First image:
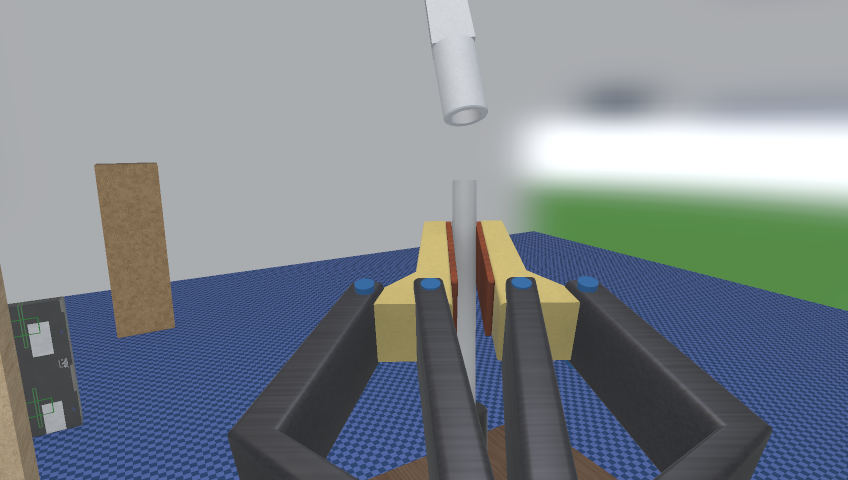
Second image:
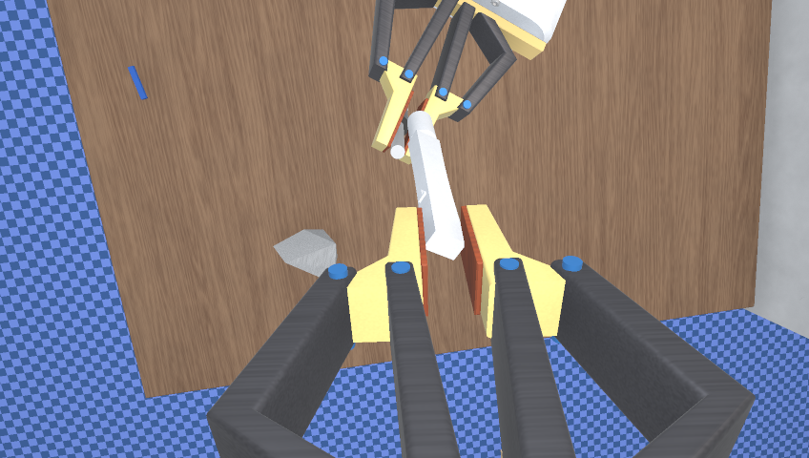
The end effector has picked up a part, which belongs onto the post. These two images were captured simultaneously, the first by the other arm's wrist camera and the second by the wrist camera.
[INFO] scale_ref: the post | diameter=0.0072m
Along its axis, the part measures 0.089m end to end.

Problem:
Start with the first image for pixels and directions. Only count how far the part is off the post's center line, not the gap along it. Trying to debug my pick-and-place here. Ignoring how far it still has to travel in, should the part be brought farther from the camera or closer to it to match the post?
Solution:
Farther

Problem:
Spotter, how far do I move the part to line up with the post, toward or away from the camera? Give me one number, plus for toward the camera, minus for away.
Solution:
-20.3 mm

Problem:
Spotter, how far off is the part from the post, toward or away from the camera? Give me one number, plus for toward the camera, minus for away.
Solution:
+20.3 mm

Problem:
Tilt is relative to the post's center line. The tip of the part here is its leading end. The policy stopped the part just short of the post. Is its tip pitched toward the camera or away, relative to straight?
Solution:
Its tip is pitched toward the camera.

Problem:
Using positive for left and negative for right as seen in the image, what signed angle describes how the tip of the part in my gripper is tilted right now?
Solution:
-10°
